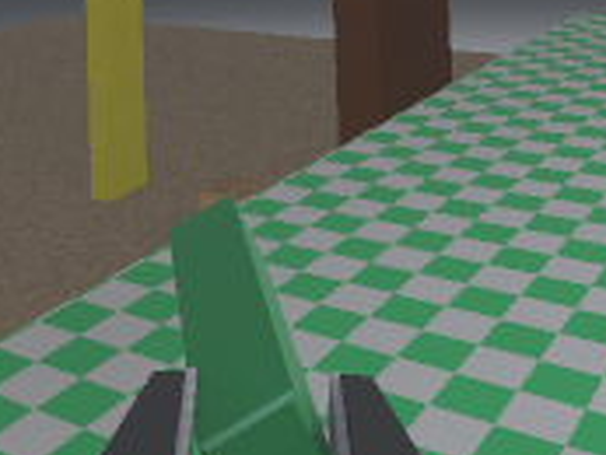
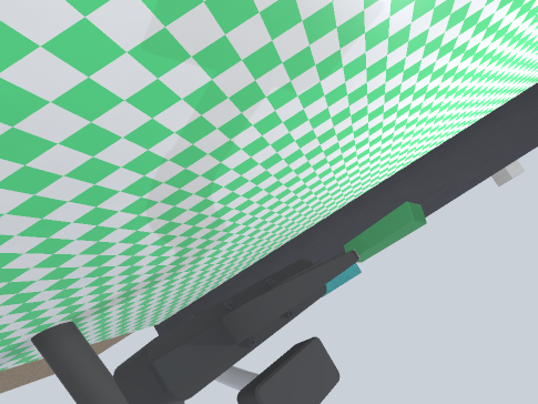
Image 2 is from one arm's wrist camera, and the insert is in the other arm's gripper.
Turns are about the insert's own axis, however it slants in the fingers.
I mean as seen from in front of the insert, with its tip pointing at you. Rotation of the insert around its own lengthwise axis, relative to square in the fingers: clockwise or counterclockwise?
clockwise
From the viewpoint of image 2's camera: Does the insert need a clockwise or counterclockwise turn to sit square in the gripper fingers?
counterclockwise
